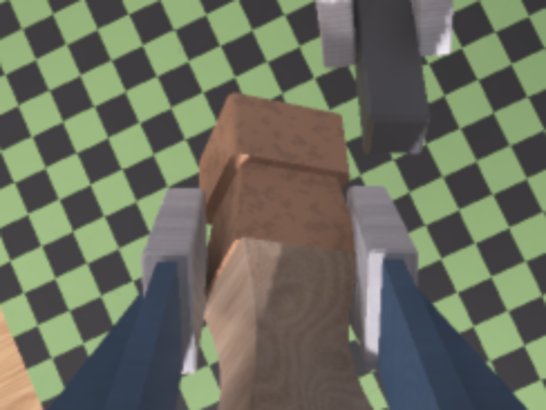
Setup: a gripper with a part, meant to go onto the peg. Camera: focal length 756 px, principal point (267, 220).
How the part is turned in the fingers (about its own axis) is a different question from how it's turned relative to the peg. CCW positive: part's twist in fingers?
-19°
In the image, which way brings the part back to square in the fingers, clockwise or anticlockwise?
anticlockwise
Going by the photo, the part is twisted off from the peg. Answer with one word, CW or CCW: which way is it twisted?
CW
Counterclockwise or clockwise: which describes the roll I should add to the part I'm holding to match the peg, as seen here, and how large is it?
Counterclockwise, 19°.
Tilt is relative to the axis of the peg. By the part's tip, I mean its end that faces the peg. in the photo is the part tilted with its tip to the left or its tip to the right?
left
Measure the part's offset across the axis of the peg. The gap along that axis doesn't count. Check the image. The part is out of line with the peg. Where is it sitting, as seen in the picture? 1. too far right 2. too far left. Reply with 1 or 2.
2
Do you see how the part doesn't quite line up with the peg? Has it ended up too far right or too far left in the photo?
It's ended up too far left.
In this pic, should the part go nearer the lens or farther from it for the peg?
Farther
